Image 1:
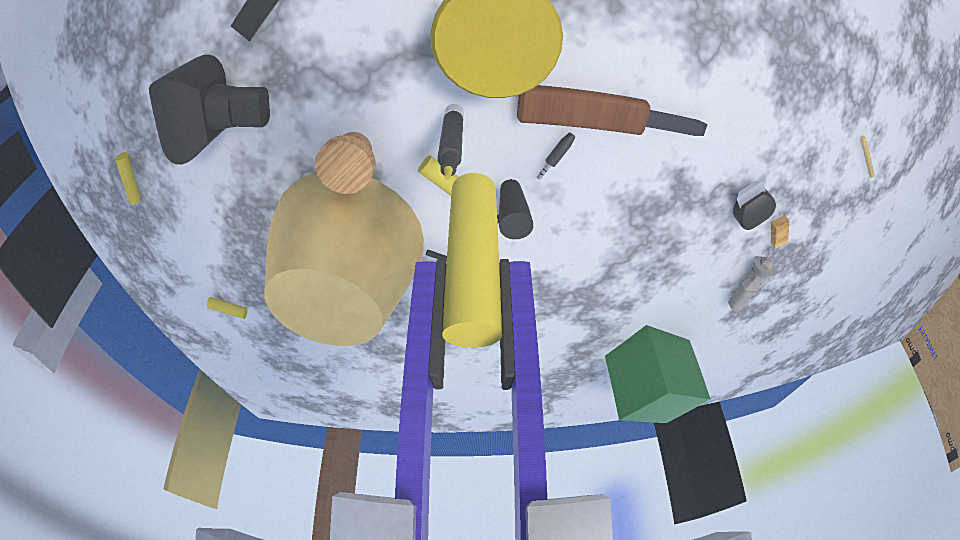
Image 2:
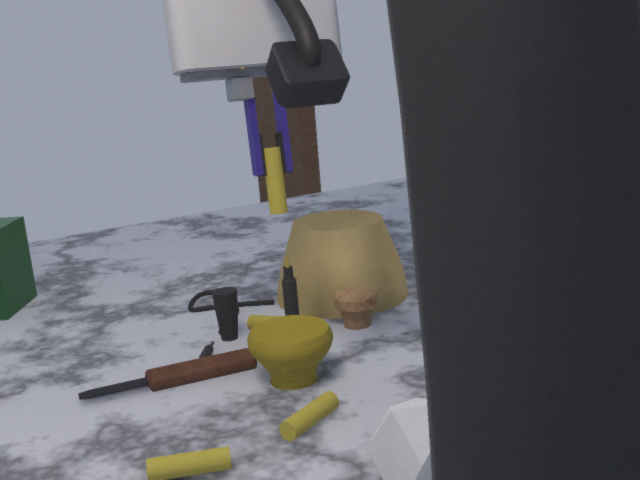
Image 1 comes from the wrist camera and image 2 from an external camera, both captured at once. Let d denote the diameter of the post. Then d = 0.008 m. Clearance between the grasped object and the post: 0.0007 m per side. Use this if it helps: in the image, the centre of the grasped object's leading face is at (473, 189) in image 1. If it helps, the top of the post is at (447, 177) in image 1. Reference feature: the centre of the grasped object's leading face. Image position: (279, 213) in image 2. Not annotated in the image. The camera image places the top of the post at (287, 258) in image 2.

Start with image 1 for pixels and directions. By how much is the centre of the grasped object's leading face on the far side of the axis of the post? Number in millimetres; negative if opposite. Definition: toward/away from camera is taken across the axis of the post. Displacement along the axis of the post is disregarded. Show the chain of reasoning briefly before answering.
Image 1: leading end at (473, 189), post at (447, 177)
Image 2: leading end at (279, 213), post at (287, 258)
Let g be the gap along the axis, d the offset away from image 1's camera, and s the offset to the right in image 1
s ≈ 9.5 mm
In image 1 it looks 2.8 mm out along the axis: 0.53 g + 0.85 d - 0.05 s = 2.8
In image 2 it looks 33.4 mm out along the axis: 0.96 g + 0.26 d - 0.08 s = 33.4
Solving: g = 41.6 mm, d = -22.1 mm
So: -22.1
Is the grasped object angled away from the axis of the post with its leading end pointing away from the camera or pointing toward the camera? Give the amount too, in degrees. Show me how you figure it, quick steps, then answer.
Leading end at (473, 189)
30 mm back along its center line: (472, 269)
If it were straight, that would be at (474, 258)
The difference has a component of 11.7 px away from the camera
At about 2.87 px/mm, that's 11.7 / 2.87 = 4.1 mm
Its back end leans asin(4.1 / 30) = 8° that way, so its leading end points toward the camera
So: 8° toward
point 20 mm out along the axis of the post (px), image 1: (445, 204)
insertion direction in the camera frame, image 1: [-0.02, -0.72, 0.69]
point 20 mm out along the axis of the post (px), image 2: (284, 233)
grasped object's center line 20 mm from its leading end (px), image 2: (275, 186)
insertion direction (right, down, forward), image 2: [0.08, 0.96, 0.25]
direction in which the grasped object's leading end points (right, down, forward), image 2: [0.12, 0.99, 0.12]
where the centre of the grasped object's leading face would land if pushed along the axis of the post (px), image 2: (284, 267)
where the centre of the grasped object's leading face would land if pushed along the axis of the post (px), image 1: (472, 132)
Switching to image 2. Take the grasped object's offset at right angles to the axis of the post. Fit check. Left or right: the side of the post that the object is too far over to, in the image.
Left
